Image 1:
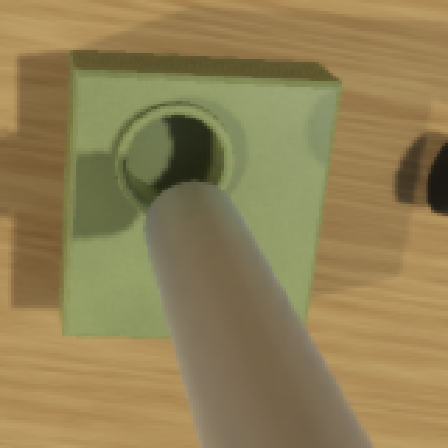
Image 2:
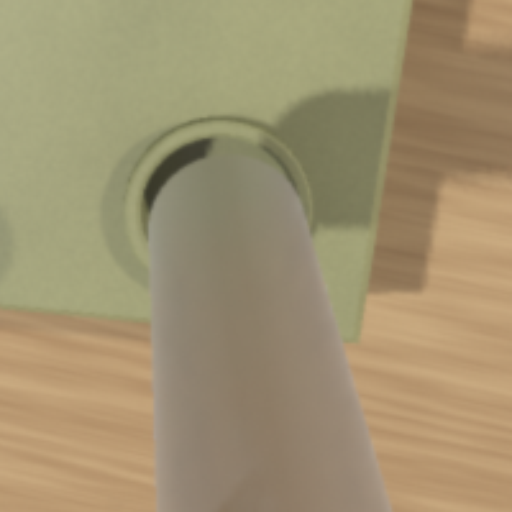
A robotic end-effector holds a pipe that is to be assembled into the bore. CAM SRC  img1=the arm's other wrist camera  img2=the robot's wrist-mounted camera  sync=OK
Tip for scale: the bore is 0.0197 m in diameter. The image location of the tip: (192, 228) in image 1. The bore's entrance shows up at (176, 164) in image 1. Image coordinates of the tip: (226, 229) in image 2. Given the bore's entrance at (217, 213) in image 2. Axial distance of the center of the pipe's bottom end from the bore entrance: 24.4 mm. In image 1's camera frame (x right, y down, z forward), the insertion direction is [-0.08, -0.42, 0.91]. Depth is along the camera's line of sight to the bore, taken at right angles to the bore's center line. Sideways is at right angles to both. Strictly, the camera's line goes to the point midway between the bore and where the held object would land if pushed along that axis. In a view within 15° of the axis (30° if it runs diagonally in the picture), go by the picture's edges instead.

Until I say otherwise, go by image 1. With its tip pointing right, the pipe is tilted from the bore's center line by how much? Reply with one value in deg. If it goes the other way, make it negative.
0
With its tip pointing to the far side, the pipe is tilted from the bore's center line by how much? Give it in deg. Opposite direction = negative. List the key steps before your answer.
If it were straight, the pipe would be seen about 21° from end-on
It's seen about 19° from end-on
Its back end leans 21 - 19 = 2° to the near side, so its tip points to the far side
=> 2
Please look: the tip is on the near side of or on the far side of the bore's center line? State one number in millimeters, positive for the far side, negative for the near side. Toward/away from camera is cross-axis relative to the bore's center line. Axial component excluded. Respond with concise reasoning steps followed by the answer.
Image 1: tip at (192, 228), bore at (176, 164)
Image 2: tip at (226, 229), bore at (217, 213)
Let g be the gap along the axis, d the offset away from image 1's camera, and s the offset to the right in image 1
s ≈ -2.1 mm
In image 1 it looks 11.7 mm out along the axis: 0.3 g + 0.95 d + 0.01 s = 11.7
In image 2 it looks 1.9 mm out along the axis: 0.27 g - 0.93 d + 0.26 s = 1.9
Solving: g = 24.7 mm, d = 4.5 mm
=> 4.5
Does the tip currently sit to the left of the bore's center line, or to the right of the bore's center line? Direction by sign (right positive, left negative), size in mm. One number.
-2.1
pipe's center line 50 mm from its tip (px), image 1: (236, 336)
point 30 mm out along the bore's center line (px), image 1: (198, 212)
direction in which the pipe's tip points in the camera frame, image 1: [-0.06, -0.39, 0.92]
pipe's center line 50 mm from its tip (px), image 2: (254, 407)
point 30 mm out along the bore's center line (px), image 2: (224, 285)
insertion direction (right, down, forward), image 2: [0.11, -0.34, 0.93]
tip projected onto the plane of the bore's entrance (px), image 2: (220, 175)
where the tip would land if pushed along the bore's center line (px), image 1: (175, 188)
